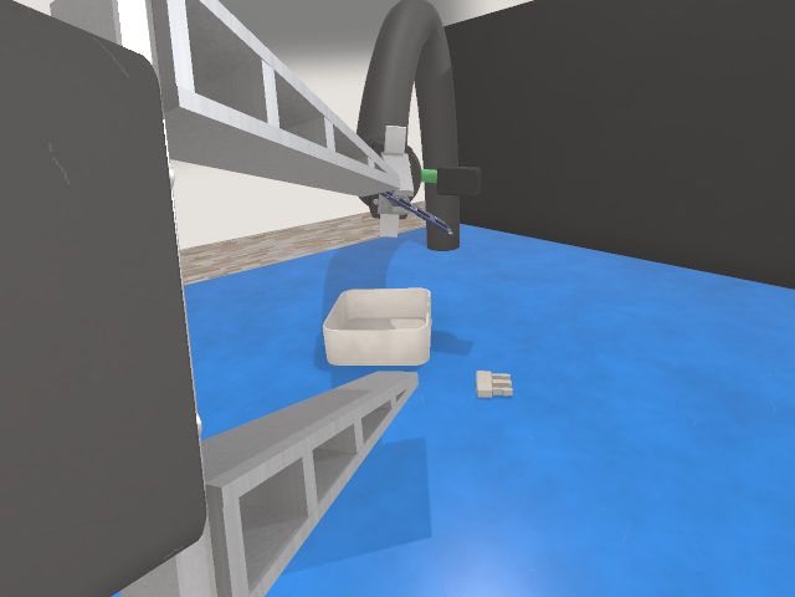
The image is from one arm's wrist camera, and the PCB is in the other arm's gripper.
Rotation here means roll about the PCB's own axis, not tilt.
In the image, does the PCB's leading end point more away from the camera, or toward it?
toward
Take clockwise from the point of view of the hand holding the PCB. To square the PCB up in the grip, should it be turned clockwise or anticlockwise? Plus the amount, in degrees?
25 degrees clockwise
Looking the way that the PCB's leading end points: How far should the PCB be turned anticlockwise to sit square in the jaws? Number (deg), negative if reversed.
-25
